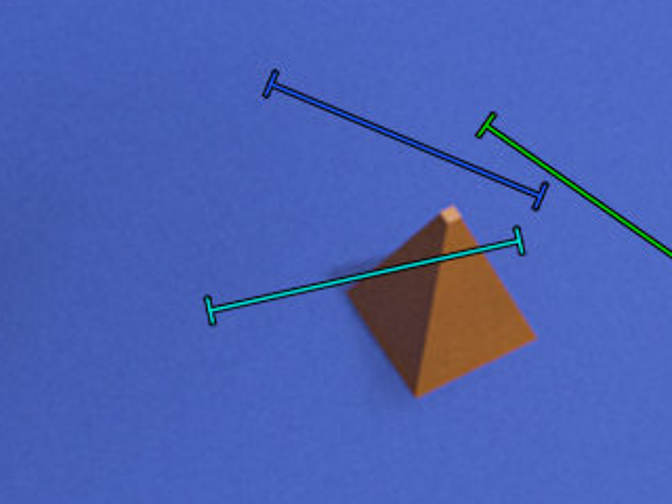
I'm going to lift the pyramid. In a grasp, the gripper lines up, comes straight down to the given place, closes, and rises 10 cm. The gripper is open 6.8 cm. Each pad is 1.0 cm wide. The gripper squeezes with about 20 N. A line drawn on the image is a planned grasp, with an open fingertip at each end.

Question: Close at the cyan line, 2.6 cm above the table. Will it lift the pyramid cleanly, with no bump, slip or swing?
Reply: Yes.
